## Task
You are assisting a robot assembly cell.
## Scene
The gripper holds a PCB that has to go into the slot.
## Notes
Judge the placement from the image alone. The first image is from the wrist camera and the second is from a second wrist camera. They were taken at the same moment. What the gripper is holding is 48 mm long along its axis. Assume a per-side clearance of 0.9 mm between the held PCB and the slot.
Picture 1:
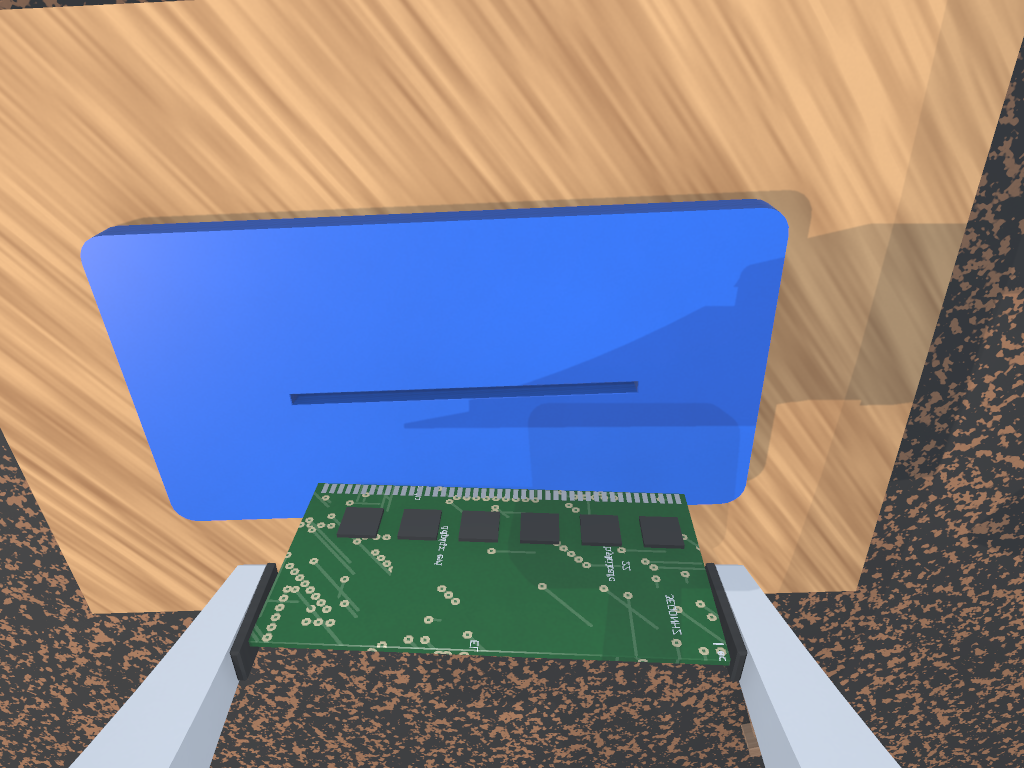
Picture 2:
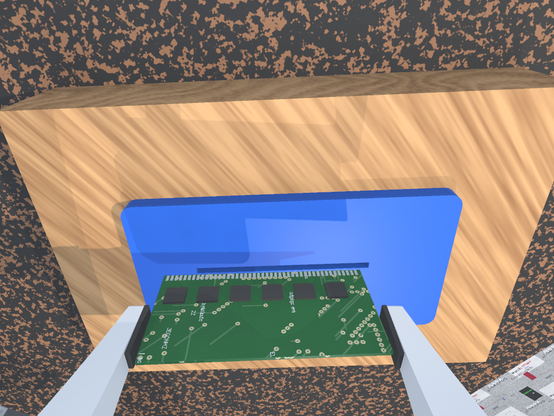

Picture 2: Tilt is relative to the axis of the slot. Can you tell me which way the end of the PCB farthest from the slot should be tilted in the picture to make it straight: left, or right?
Left
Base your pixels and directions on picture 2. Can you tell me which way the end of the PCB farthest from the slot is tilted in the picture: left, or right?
Right
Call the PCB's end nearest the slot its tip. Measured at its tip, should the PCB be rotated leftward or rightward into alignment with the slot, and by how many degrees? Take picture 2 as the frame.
Rightward, 2.7°
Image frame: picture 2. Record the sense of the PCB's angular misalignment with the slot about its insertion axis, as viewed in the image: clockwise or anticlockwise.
clockwise
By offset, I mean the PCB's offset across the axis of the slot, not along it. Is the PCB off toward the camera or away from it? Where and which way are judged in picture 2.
toward
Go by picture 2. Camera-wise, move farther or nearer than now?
Farther
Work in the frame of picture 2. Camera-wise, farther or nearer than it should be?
Nearer
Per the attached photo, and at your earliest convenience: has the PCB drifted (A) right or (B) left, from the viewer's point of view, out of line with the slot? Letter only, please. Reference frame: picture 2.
B
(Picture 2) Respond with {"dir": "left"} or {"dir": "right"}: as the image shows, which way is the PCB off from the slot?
{"dir": "left"}
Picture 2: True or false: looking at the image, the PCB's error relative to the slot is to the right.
False
